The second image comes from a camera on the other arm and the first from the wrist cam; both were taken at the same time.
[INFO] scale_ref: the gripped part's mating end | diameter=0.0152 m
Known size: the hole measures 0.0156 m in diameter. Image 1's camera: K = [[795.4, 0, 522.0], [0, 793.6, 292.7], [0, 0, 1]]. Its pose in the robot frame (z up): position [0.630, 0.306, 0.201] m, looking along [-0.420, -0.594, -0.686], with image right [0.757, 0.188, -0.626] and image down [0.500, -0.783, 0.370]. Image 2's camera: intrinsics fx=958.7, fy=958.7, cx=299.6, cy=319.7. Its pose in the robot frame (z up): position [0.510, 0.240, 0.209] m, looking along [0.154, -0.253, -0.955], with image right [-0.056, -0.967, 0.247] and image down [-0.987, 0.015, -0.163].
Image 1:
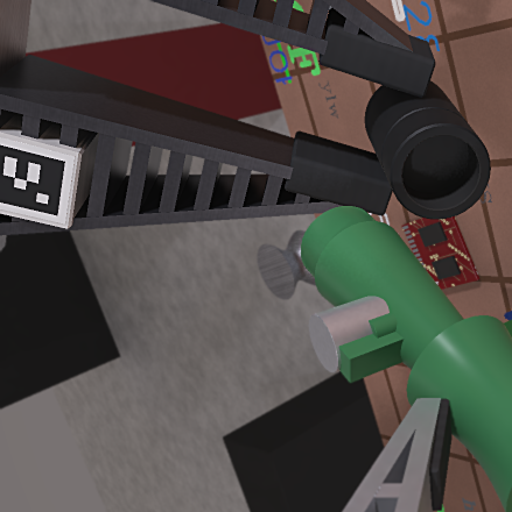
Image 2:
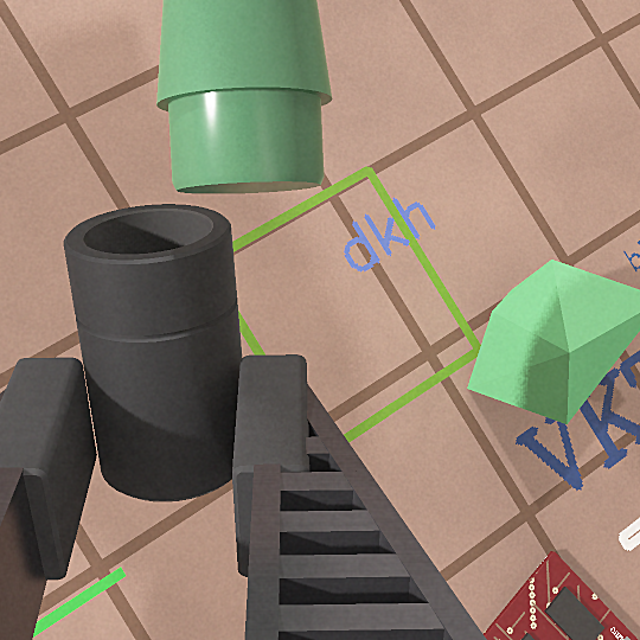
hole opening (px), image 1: x=441, y=173
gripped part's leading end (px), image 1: x=337, y=240
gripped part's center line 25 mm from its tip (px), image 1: x=409, y=315
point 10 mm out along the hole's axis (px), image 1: x=454, y=194
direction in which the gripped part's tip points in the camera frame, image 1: [-0.61, -0.53, 0.58]
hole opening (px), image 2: x=147, y=229
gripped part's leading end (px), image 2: x=248, y=188
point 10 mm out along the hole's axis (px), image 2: x=137, y=150
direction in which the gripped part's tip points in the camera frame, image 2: [0.04, 1.00, 0.06]
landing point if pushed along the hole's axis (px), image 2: x=256, y=284
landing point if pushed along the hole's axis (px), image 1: x=330, y=216
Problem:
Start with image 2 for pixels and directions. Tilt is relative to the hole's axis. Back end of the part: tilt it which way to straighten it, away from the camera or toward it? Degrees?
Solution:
Toward the camera, 22°
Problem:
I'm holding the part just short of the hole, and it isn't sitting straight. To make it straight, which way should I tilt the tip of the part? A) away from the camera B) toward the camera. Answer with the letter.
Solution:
A
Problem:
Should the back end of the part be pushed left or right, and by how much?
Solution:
Left, 3°
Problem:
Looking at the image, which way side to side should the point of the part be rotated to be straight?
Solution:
Right
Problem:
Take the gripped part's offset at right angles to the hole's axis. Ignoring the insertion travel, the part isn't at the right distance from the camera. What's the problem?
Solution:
It's too close to the camera.
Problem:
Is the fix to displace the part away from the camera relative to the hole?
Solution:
Yes
